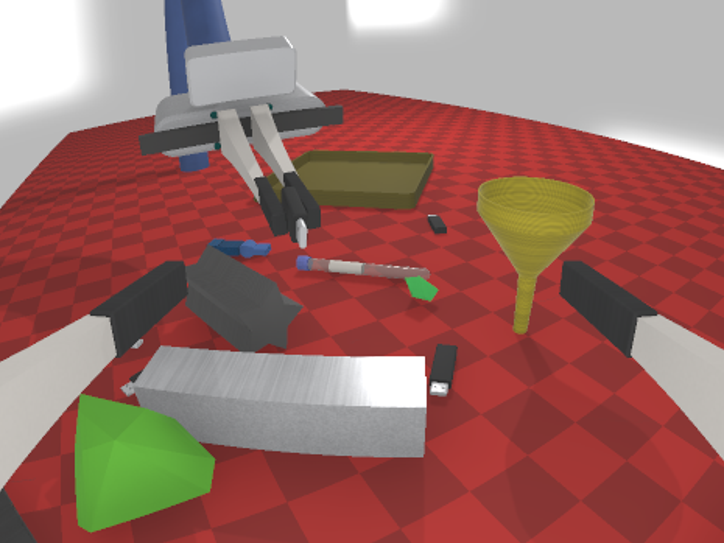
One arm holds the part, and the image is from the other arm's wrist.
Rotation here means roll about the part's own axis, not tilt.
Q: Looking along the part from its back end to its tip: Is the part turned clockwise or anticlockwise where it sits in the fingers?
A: Anticlockwise
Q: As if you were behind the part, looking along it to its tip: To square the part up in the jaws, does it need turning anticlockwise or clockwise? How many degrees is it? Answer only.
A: Clockwise, 6.6°
